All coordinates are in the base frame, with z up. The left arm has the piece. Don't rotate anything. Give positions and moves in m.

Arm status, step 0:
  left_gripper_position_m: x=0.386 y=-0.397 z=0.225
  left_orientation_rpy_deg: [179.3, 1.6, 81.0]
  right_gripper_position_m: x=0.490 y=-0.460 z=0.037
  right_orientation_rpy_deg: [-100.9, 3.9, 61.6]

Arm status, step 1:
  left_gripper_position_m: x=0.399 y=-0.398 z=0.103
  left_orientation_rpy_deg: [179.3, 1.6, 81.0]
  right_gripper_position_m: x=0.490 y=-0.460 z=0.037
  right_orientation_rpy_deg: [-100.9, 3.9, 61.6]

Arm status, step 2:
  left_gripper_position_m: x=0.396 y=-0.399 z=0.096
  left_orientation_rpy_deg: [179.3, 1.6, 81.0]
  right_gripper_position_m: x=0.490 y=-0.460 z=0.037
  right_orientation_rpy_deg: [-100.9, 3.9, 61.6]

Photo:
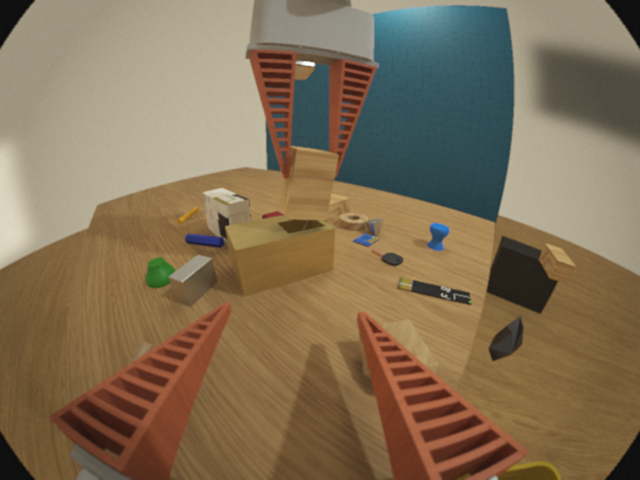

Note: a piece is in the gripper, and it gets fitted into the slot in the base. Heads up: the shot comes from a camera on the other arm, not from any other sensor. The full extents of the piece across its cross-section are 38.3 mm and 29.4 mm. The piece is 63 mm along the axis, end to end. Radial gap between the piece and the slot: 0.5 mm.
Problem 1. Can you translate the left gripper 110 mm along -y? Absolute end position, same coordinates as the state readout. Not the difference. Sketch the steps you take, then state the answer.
Now at x=0.396 y=-0.399 z=0.096
Move by x=0.000 y=-0.110 z=0.000
x: 0.396 + 0.000 = 0.396
y: -0.399 - 0.110 = -0.509
z: 0.096 + 0.000 = 0.096
Answer: x=0.396 y=-0.509 z=0.096
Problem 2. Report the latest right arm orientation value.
[-100.9, 3.9, 61.6]
